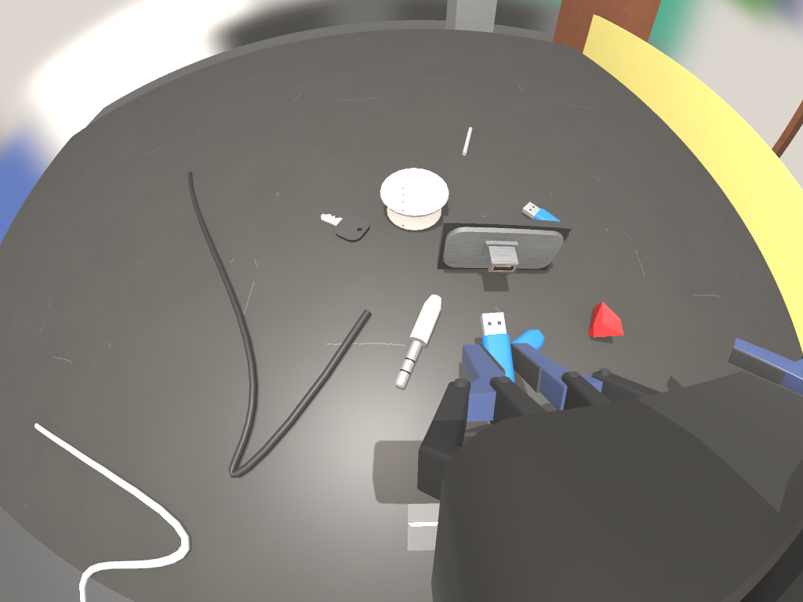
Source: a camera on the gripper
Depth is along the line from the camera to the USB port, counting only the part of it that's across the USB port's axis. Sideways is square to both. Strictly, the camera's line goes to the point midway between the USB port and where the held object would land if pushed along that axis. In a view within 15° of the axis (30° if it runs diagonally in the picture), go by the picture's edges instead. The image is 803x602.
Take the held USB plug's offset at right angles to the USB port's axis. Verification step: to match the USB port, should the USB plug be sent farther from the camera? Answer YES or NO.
YES
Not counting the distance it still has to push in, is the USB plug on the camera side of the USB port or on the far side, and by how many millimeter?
On the camera side, 10.8 mm.
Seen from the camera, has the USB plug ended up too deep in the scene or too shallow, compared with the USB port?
Too shallow
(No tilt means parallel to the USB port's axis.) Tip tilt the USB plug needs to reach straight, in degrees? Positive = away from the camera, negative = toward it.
+9°
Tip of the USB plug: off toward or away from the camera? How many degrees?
Toward, 9°
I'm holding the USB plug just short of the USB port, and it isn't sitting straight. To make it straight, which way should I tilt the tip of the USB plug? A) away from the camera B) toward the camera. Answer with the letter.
A
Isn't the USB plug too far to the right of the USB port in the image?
No
